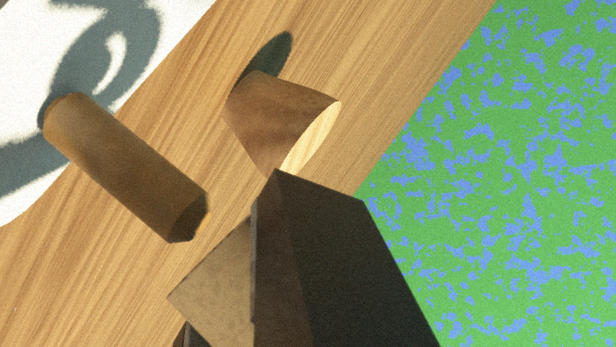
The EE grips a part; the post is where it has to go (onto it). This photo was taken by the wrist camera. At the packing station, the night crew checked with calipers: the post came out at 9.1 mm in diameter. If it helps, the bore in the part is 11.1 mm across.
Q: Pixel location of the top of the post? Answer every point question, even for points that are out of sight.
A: [199, 227]

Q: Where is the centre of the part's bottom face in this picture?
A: [215, 248]

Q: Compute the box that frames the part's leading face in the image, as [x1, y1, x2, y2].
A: [165, 199, 265, 297]

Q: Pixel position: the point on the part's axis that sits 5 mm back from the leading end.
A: [240, 273]

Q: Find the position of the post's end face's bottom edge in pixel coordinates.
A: [187, 241]

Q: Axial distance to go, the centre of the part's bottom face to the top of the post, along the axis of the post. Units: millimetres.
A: 3.7 mm

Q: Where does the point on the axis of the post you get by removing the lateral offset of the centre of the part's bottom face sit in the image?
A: [218, 243]

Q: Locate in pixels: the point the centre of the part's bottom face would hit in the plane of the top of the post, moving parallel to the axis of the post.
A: [196, 232]

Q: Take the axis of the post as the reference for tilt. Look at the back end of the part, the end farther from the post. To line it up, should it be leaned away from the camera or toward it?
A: Toward it

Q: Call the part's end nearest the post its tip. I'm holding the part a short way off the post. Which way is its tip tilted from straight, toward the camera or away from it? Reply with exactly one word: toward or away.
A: toward

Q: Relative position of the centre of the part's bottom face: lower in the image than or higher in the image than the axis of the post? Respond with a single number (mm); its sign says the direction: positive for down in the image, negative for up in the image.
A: 0.8

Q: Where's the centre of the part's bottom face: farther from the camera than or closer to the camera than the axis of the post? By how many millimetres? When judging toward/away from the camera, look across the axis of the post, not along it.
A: 0.6 mm farther

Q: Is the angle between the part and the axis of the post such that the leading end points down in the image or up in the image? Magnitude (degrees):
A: 6 degrees up

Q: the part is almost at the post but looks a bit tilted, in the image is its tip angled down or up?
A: its tip is angled up.
